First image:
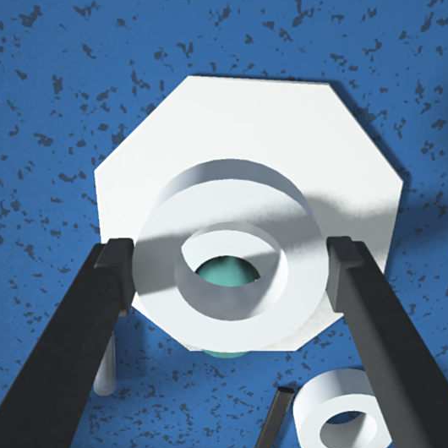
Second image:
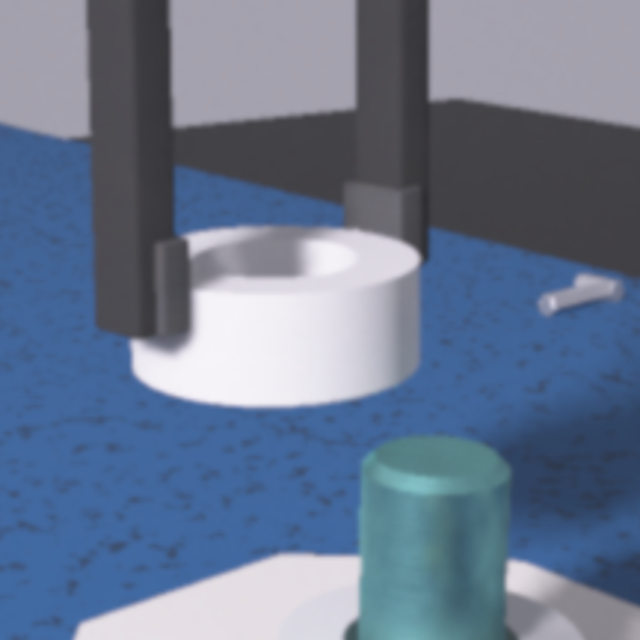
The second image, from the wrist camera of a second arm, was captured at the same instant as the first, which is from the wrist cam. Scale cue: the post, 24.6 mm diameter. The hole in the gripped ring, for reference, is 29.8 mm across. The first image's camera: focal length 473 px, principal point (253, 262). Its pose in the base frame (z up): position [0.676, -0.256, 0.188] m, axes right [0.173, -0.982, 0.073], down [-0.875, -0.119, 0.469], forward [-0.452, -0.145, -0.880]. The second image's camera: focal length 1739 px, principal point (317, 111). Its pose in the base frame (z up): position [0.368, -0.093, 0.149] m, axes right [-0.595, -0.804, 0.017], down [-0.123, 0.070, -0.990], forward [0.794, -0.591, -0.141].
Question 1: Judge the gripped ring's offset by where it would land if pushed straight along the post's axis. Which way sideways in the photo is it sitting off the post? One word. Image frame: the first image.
right
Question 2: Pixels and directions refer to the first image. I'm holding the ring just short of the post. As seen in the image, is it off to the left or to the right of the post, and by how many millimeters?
To the right, 2.5 mm
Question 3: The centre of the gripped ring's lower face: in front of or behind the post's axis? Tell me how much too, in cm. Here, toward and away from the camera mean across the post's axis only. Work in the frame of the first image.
in front, 3.89 cm
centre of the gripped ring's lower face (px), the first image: (231, 243)
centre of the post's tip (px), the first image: (228, 334)
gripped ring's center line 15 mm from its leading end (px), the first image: (231, 267)
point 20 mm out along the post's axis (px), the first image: (229, 373)
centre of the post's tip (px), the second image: (436, 456)
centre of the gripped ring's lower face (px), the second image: (276, 361)
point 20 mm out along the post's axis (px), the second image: (439, 337)
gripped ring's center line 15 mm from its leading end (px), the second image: (275, 279)
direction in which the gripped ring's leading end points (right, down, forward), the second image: [0.01, 0.99, 0.15]
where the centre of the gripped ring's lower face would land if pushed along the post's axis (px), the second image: (275, 401)
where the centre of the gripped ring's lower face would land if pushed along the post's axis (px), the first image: (230, 233)
